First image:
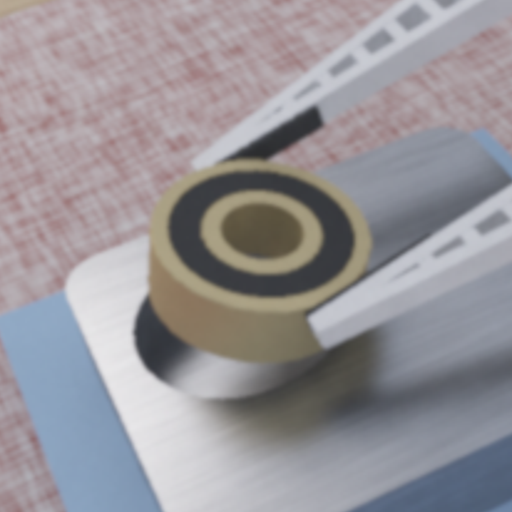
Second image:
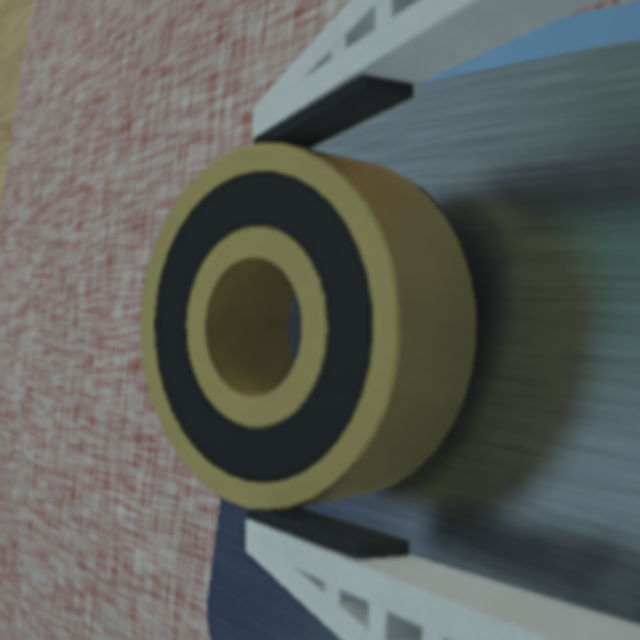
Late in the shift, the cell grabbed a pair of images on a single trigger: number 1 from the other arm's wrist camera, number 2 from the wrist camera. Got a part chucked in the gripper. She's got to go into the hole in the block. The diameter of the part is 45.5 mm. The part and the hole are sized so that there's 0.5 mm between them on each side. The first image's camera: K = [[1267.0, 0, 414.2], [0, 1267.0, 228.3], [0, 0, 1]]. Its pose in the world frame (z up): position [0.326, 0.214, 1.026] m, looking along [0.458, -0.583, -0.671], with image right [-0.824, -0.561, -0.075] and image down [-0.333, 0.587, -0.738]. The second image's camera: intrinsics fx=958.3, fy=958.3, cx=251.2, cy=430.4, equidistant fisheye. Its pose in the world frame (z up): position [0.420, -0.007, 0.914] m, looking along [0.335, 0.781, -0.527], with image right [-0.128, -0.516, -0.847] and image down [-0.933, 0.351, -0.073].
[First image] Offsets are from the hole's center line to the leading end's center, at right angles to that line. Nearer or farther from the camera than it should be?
farther

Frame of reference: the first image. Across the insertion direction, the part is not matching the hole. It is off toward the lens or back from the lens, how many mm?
Back from the lens, 1.0 mm.
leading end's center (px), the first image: (255, 282)
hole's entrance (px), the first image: (239, 315)
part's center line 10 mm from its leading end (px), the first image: (260, 249)
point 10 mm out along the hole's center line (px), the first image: (231, 282)
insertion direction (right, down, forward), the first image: [0.08, 0.74, 0.67]
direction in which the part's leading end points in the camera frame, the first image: [-0.18, 0.73, 0.66]
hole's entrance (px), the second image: (353, 332)
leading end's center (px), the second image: (333, 327)
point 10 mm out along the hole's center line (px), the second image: (296, 322)
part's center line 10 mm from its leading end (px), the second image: (281, 327)
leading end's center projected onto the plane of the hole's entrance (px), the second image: (375, 334)
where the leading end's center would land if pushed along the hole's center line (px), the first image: (261, 306)

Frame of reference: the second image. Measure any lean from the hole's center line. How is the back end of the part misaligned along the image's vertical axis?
Tilted down

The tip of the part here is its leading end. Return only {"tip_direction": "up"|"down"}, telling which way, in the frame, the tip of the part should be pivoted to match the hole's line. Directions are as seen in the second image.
{"tip_direction": "down"}
